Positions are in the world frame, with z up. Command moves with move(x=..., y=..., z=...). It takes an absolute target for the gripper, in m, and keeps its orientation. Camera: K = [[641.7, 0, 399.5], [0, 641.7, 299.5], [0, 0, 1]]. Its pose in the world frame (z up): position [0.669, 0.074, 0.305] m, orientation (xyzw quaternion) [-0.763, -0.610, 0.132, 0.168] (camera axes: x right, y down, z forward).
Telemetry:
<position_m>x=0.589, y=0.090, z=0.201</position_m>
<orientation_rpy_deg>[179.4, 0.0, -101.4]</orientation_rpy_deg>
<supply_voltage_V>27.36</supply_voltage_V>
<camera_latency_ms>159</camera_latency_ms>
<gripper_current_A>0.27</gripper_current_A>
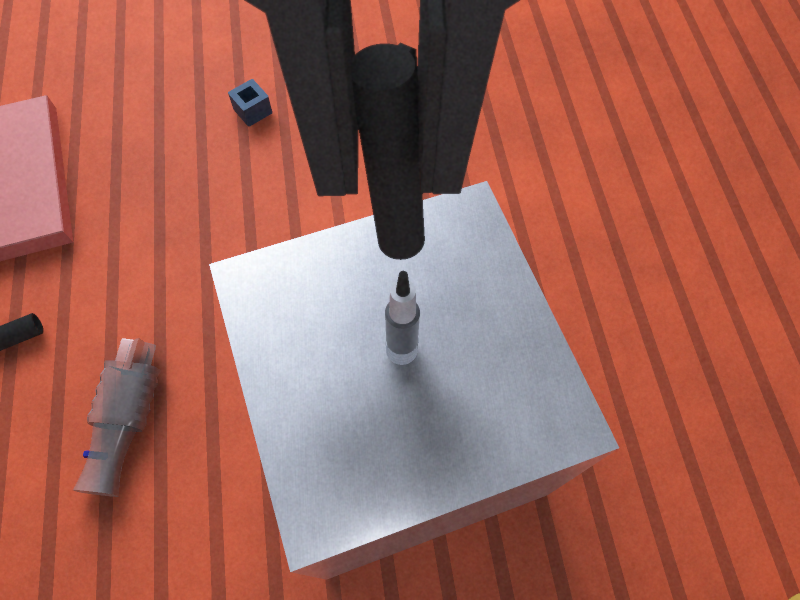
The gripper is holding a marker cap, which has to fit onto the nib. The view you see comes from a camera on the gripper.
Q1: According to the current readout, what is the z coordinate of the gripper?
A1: 0.201
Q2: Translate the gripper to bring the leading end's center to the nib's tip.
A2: move(x=0.594, y=0.089, z=0.192)
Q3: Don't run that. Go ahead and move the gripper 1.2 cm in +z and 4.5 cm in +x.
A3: move(x=0.634, y=0.090, z=0.213)
